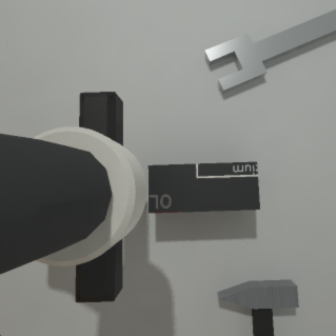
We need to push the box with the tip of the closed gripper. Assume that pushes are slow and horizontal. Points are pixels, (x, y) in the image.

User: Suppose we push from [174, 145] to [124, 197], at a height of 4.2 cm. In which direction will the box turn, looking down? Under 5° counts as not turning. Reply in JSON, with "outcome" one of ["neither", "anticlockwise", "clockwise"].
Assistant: {"outcome": "anticlockwise"}
